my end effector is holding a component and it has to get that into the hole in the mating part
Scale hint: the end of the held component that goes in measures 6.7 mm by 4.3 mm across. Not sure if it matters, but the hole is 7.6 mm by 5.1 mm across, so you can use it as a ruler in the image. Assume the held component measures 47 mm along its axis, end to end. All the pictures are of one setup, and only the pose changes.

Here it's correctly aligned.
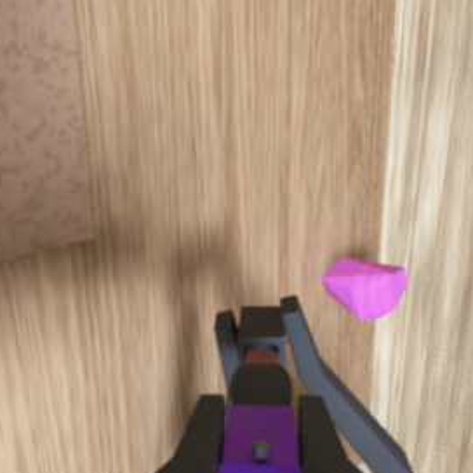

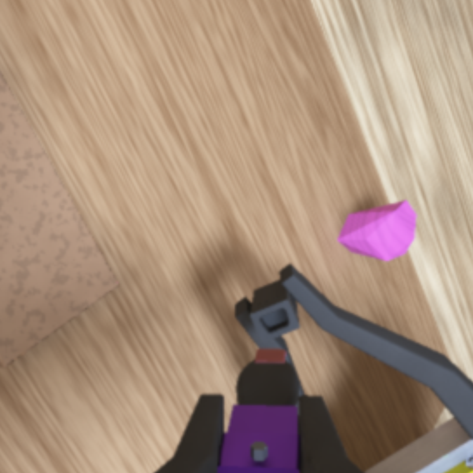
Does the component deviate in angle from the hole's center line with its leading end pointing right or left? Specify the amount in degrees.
2.2° right
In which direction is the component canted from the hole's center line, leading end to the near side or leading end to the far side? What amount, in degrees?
0.9° to the near side
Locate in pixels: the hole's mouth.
(275, 321)
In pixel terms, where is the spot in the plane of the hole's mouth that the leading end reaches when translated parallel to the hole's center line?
(271, 315)
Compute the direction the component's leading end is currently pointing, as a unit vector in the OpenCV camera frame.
[0.07, -0.28, 0.96]

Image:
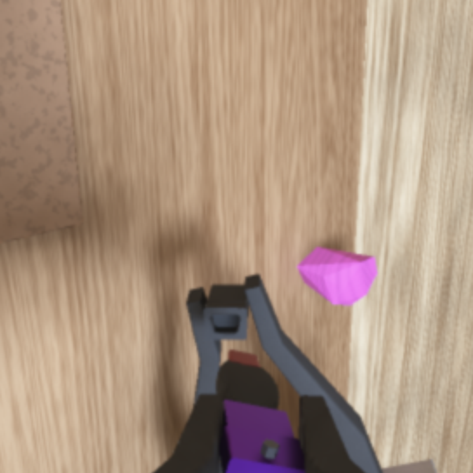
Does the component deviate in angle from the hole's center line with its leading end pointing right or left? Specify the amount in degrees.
7.0° left
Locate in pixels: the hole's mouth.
(225, 324)
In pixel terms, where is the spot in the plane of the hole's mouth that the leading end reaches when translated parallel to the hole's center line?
(243, 324)
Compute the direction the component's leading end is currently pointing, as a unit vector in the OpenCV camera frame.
[-0.10, -0.25, 0.96]

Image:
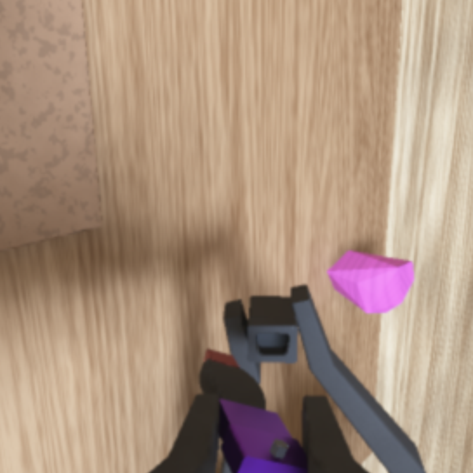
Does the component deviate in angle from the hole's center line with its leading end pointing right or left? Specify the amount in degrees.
15.8° left
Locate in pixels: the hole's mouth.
(272, 344)
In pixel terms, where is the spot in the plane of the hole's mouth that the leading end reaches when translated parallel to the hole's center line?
(216, 356)
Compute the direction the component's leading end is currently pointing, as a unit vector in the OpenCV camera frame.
[-0.25, -0.26, 0.93]

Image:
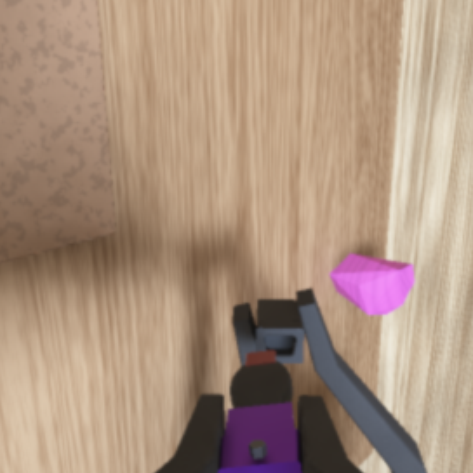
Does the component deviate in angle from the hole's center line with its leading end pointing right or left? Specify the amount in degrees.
0.0°
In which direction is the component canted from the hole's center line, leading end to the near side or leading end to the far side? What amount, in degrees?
0.0°
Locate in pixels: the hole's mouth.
(279, 346)
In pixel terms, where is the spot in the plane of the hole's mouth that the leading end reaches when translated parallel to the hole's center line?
(261, 347)
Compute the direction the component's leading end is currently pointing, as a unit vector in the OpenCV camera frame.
[0.02, -0.26, 0.97]
